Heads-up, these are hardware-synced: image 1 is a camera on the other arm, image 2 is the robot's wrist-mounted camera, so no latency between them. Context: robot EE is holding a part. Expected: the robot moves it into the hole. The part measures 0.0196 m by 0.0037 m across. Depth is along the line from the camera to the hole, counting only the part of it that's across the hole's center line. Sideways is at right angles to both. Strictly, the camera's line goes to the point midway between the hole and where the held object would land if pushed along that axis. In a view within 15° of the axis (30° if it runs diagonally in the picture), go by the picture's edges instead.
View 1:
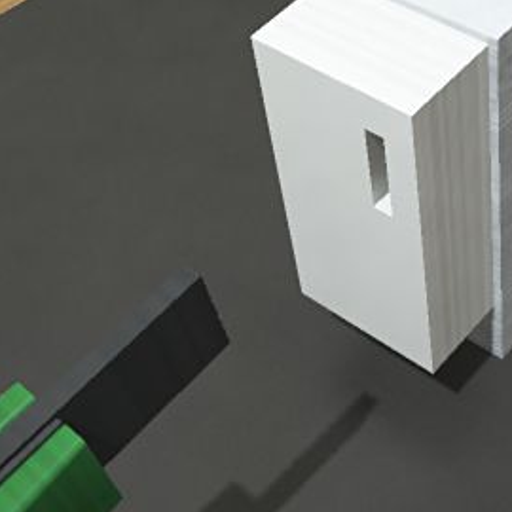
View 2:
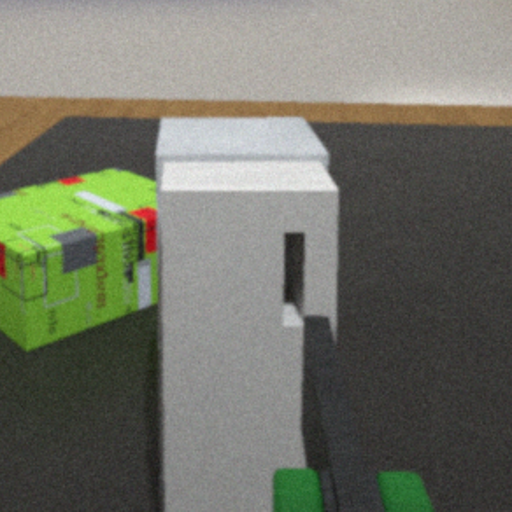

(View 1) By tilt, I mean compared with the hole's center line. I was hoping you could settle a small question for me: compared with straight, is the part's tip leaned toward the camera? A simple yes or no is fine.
Yes

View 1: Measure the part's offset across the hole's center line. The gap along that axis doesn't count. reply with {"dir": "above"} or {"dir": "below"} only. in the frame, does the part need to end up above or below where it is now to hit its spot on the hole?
{"dir": "below"}

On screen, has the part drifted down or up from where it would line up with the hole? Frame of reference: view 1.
Up

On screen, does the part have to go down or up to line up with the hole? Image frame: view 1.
Down
